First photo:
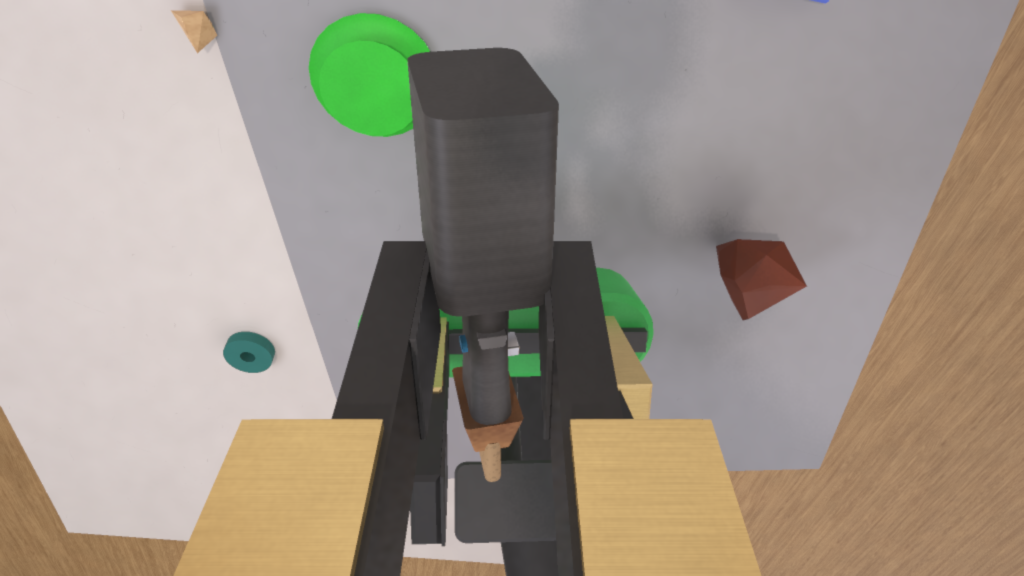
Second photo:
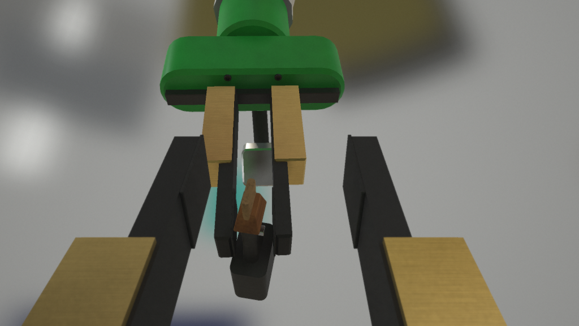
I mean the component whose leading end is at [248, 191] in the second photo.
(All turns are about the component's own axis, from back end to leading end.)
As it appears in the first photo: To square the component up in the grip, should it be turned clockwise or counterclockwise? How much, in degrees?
Clockwise, 12 degrees

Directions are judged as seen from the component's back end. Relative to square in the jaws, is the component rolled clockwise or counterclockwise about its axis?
Counterclockwise

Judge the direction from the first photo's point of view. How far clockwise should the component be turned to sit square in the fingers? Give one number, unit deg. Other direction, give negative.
12

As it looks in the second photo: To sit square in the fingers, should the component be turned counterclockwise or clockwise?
Counterclockwise
